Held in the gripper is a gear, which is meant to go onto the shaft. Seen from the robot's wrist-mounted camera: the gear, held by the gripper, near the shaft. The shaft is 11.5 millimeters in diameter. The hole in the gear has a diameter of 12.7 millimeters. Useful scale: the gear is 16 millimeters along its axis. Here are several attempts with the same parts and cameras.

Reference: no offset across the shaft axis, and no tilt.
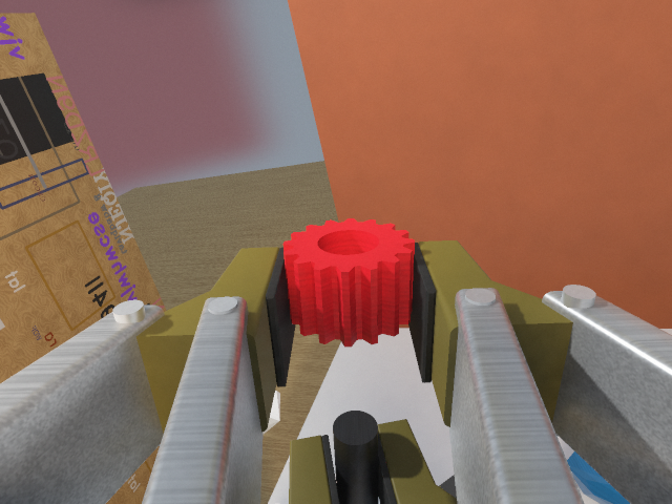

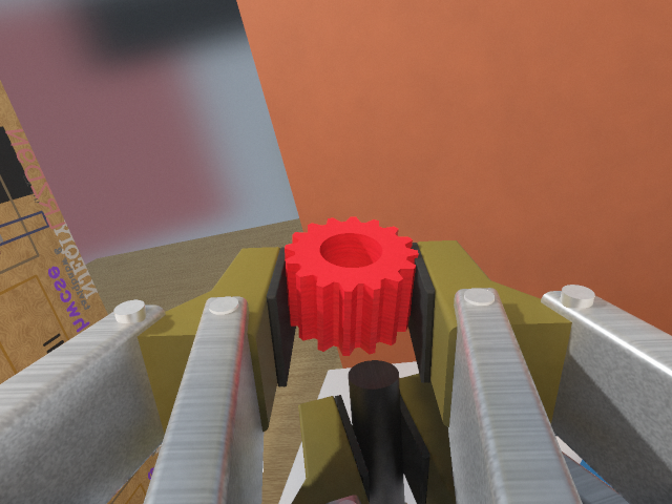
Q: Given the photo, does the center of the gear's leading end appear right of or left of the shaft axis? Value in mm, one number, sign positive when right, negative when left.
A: -4
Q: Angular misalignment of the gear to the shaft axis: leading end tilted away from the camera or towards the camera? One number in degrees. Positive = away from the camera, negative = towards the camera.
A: 16
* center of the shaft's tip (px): (373, 373)
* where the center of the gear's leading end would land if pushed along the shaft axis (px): (353, 367)

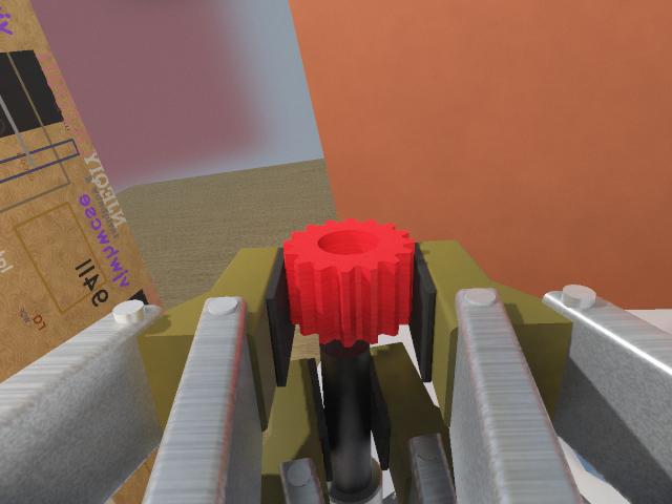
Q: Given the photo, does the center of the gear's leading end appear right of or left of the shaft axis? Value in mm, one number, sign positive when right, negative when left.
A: 2
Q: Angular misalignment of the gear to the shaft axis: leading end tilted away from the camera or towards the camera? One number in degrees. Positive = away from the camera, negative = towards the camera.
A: 0
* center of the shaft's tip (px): (344, 342)
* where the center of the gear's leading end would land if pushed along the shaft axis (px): (351, 339)

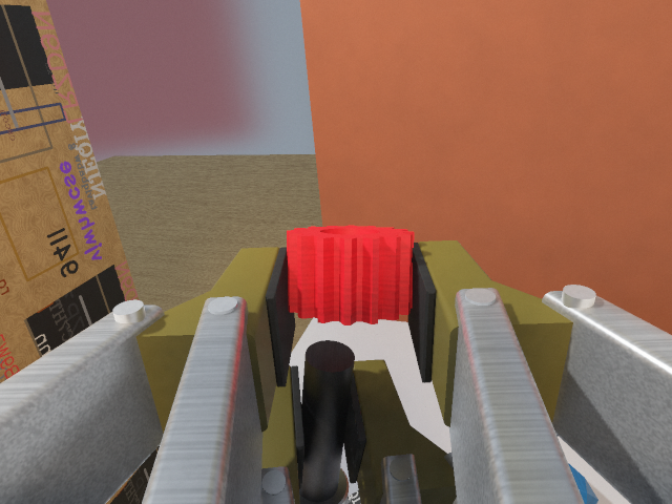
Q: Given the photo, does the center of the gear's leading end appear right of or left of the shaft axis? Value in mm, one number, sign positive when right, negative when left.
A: 3
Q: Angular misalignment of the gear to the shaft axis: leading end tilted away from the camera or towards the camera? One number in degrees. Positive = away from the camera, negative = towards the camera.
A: -16
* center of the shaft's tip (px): (330, 355)
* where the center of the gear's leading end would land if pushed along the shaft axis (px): (343, 356)
